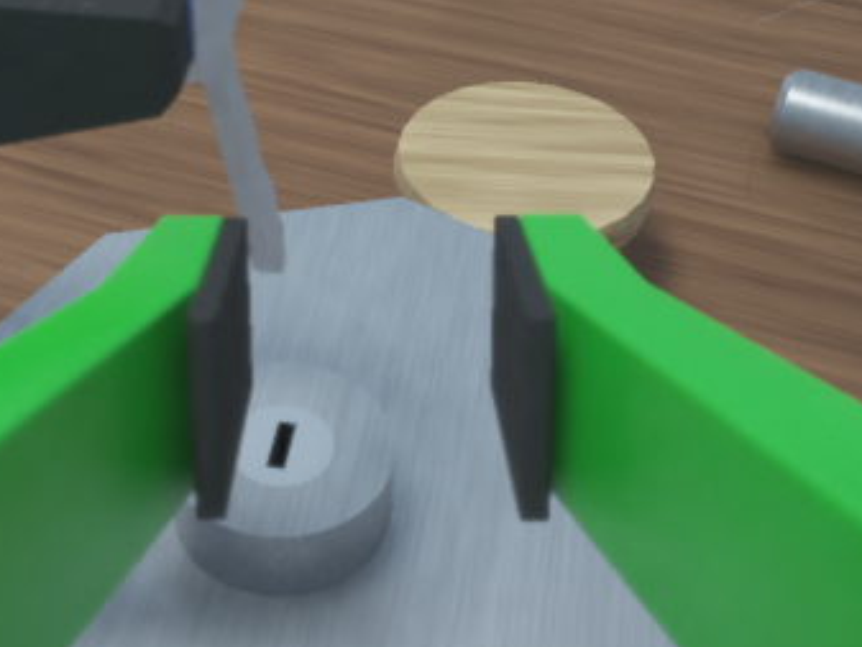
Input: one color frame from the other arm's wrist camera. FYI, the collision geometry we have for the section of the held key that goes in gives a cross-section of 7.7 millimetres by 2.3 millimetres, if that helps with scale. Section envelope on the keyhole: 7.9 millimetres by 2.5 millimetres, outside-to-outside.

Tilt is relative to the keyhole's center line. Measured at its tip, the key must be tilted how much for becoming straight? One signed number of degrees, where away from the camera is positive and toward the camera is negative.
+2°
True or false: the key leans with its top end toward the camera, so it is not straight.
False
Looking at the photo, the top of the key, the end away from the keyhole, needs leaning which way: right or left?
right
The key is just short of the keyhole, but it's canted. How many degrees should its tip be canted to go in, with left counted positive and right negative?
+11°
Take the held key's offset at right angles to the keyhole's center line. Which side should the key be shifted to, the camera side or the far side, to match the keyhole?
The far side, 1.7 mm.
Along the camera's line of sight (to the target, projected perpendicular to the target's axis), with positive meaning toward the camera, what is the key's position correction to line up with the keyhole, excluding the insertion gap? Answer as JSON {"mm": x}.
{"mm": -1.7}
